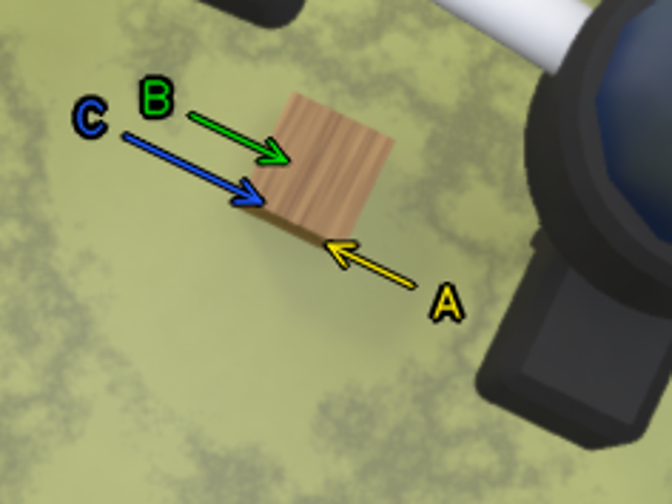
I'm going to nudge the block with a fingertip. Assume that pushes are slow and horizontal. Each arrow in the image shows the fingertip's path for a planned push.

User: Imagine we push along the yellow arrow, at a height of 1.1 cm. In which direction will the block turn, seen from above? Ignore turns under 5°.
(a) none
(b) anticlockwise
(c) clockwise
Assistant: c
